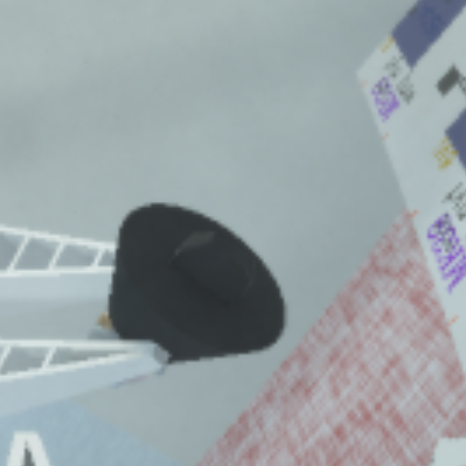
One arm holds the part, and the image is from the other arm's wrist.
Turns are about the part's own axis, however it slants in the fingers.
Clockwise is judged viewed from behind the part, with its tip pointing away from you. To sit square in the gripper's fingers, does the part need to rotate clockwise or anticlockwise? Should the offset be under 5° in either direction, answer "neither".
clockwise
